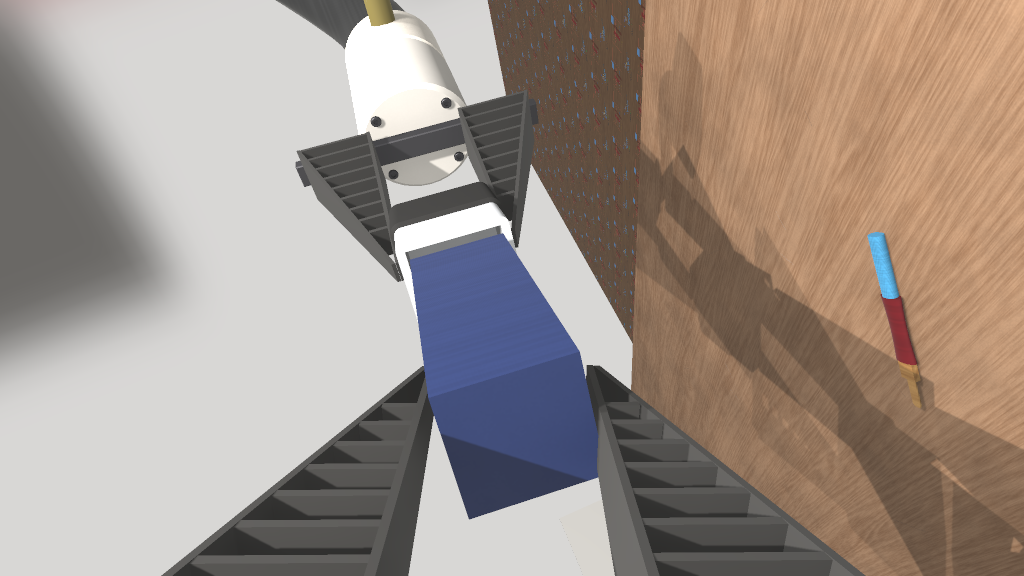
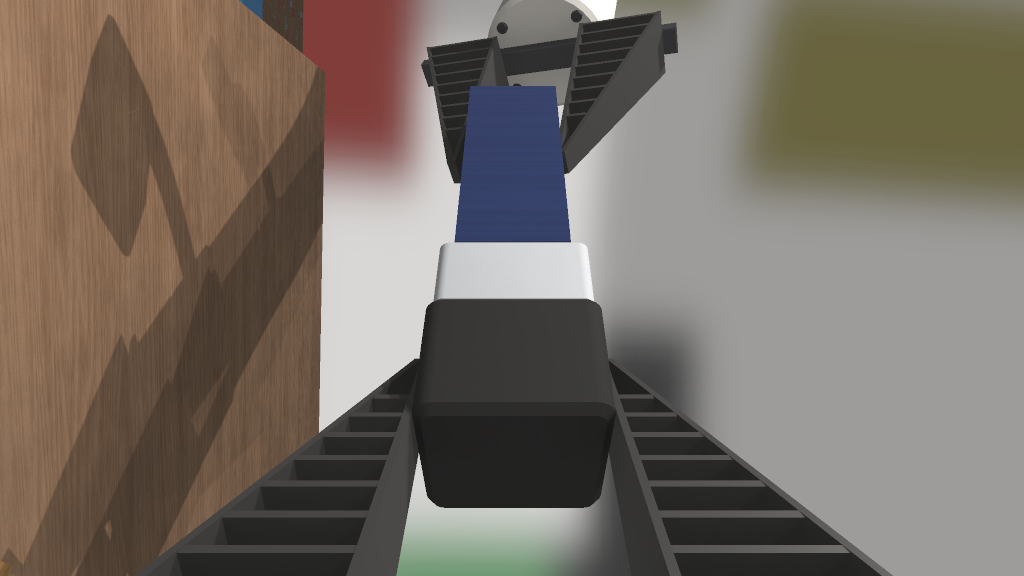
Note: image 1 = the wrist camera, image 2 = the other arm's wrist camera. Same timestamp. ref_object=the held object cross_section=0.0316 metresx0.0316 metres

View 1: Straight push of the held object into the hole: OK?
Yes. It's lined up and straight, so slide it straight in.

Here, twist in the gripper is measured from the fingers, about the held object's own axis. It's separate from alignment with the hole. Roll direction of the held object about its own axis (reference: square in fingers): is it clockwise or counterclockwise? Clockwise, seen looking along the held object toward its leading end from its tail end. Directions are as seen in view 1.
counterclockwise
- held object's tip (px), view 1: (468, 289)
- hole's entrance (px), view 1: (465, 283)
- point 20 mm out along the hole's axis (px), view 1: (473, 304)
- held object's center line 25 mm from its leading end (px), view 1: (479, 318)
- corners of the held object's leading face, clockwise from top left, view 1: (409, 259), (502, 233), (524, 317), (436, 343)
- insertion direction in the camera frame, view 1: [-0.19, -0.34, 0.92]
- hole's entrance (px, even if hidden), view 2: (513, 295)
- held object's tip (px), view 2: (512, 283)
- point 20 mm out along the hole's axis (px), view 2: (513, 249)
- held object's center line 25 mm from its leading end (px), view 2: (512, 229)
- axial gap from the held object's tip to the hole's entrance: 5.5 mm
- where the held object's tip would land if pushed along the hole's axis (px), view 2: (512, 296)
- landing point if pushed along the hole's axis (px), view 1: (466, 284)
